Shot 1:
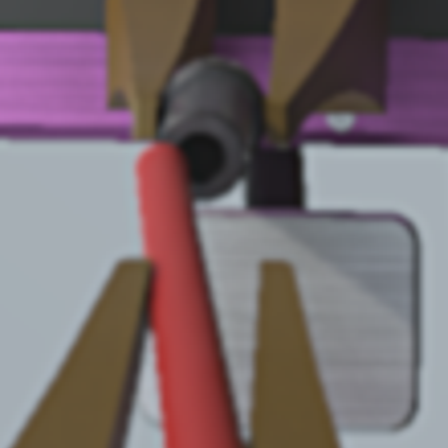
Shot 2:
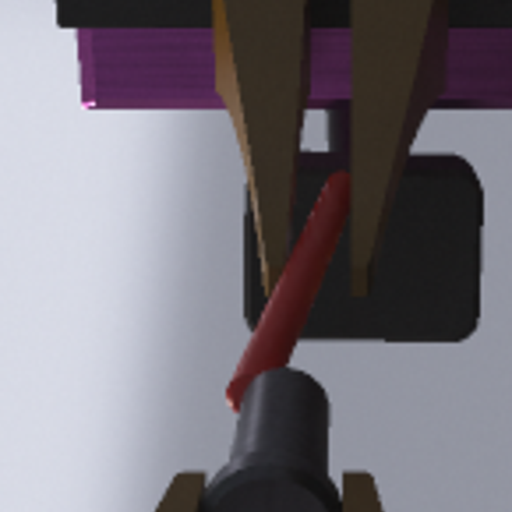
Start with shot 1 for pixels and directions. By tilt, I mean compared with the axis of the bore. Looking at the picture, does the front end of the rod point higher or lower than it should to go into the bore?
higher

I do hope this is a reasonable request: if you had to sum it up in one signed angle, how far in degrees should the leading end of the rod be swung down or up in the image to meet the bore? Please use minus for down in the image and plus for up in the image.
-5°

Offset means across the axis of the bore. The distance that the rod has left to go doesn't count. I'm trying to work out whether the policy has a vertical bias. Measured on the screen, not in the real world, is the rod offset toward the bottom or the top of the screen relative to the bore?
Bottom

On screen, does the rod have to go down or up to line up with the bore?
Up

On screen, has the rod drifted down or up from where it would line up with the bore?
Down

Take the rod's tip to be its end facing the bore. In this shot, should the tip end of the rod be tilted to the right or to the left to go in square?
It should be tilted to the right.

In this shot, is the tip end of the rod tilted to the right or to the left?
It's tilted to the left.

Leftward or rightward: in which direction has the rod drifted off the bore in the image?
Leftward
